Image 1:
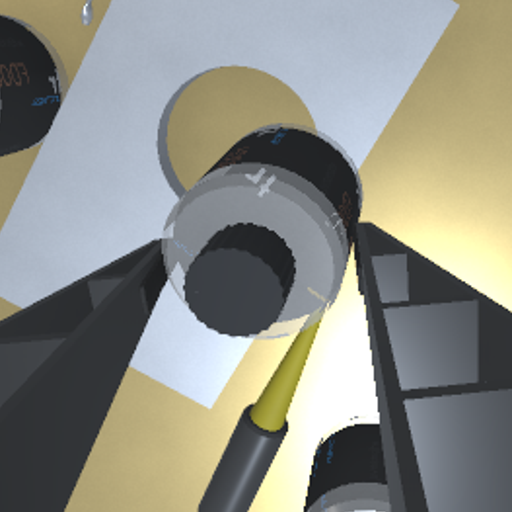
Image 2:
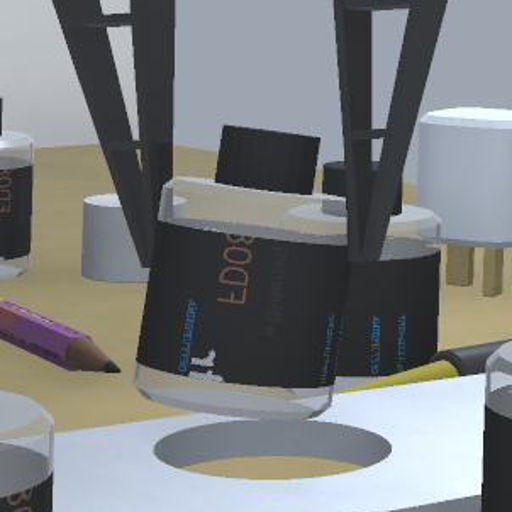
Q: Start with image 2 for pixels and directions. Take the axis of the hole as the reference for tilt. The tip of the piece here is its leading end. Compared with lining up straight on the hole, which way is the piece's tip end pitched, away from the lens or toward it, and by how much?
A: Toward the lens, 5°
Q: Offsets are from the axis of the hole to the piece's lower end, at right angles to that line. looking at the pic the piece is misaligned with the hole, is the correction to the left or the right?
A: to the right
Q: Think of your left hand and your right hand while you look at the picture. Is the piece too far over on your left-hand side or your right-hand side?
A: It's too far over on the left-hand side.
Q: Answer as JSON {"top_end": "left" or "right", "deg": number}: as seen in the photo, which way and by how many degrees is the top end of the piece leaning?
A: {"top_end": "right", "deg": 7}
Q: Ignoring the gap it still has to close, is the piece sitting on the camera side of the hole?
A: No
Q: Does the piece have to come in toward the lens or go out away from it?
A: in
